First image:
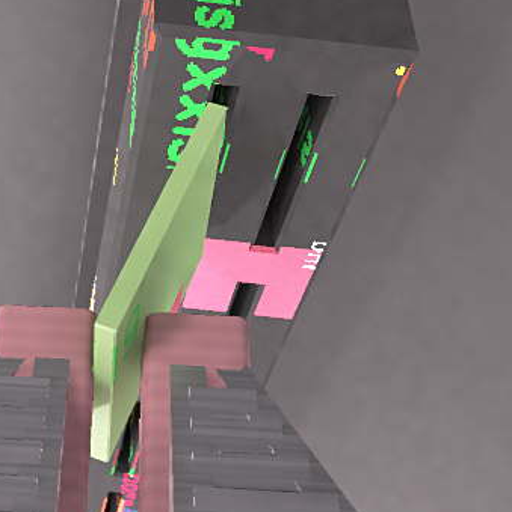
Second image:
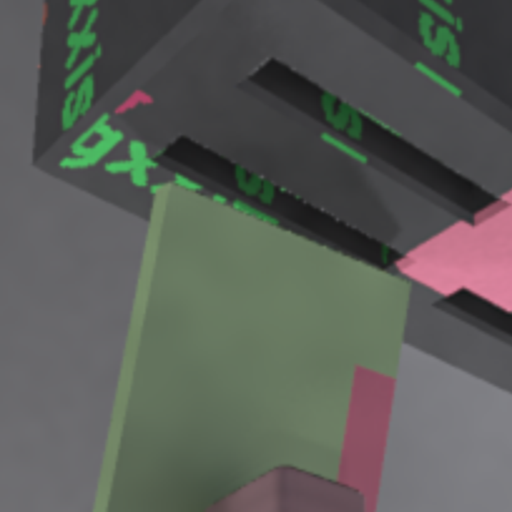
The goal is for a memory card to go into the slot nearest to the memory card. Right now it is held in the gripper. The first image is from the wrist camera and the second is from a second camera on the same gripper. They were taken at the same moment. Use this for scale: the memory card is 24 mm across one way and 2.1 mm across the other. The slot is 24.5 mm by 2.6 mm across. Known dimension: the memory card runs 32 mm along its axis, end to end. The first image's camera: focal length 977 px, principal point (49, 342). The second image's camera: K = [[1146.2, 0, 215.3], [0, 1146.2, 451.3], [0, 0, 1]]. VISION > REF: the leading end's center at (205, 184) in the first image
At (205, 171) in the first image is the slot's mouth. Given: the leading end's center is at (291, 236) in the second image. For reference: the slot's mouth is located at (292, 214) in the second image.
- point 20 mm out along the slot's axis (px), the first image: (207, 306)
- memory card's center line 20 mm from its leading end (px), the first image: (144, 311)
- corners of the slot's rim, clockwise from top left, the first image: (215, 87), (240, 90), (196, 242), (175, 240)
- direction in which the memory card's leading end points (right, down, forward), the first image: [0.40, -0.75, 0.53]
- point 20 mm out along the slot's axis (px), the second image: (302, 437)
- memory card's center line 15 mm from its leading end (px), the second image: (259, 418)
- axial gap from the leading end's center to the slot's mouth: 2.3 mm
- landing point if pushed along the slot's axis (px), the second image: (290, 213)
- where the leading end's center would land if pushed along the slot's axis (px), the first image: (205, 170)
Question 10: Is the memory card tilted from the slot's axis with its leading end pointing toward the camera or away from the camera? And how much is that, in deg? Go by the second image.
toward, 15°
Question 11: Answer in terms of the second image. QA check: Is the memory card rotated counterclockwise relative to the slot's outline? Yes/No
Yes
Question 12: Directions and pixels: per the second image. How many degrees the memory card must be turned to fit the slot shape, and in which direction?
5° clockwise
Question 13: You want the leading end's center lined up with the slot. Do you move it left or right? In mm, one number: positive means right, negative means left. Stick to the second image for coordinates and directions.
+0.1
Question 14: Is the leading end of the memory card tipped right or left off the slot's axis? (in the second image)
right
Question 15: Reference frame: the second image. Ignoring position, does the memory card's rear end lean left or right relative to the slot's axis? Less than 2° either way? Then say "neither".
left
